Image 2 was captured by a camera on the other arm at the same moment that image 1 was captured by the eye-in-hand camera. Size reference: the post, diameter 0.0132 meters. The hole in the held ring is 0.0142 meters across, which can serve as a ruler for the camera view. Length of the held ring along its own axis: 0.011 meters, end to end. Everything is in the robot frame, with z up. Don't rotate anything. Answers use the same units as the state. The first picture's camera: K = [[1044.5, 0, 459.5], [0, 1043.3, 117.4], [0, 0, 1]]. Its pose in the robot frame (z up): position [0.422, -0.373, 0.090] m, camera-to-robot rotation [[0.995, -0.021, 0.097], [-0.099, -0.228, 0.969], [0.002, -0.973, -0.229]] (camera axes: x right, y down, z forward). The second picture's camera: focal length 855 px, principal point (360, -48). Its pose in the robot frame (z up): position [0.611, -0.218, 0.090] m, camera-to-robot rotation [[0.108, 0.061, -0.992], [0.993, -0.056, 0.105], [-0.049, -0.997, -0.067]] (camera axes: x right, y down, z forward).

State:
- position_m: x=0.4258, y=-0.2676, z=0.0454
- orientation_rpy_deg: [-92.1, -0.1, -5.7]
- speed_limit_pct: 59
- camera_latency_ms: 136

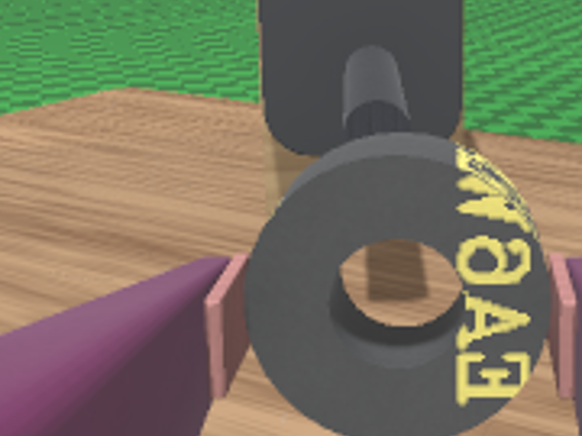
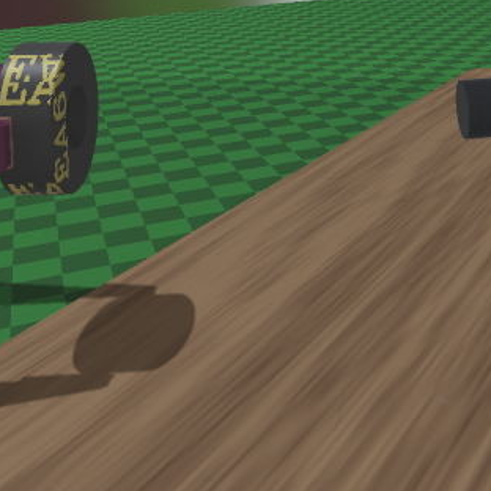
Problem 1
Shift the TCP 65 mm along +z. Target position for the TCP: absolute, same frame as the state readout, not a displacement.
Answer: x=0.4258, y=-0.2676, z=0.1104

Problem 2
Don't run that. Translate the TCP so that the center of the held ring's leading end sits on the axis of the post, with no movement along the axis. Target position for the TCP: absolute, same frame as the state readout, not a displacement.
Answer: x=0.4246, y=-0.2676, z=0.0403
